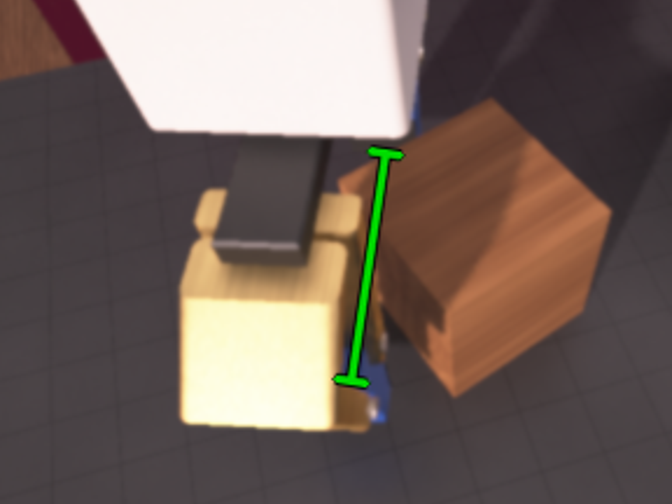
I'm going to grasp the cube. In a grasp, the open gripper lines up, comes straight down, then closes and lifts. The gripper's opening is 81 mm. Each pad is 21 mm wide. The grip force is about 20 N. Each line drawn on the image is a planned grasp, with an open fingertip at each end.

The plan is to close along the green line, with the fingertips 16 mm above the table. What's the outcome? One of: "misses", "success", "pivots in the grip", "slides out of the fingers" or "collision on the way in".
slides out of the fingers
